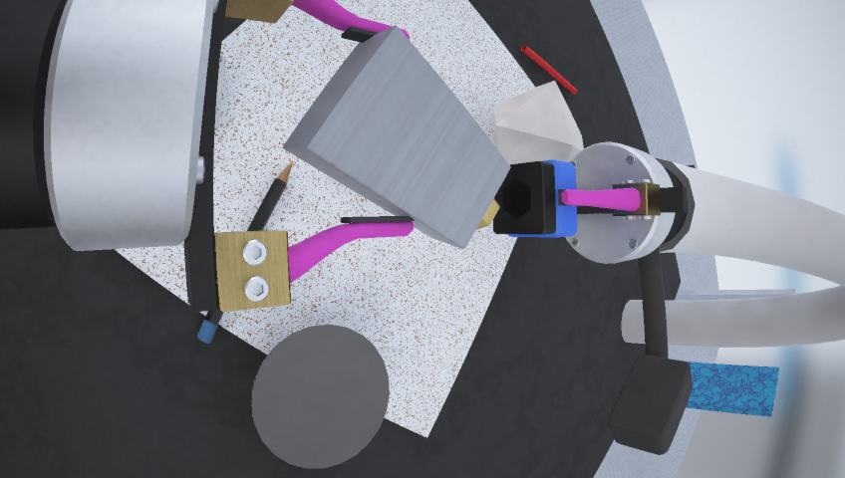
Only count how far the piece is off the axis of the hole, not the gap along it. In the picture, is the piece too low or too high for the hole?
It's too low in the picture.
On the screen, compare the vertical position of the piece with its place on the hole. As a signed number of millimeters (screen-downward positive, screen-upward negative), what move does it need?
-5.5 mm
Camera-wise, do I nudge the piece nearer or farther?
nearer
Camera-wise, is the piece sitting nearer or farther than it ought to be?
farther
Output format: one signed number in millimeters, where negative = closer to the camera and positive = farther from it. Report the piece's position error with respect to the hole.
0.9
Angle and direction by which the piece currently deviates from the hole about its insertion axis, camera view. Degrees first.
12° clockwise
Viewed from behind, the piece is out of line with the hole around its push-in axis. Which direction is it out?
Clockwise
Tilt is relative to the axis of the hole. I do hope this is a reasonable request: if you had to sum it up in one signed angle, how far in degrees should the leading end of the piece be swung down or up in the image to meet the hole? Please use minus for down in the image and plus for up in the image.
+31°
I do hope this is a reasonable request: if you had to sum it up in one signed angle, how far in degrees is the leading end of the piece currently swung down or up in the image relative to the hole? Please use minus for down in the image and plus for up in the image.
-31°
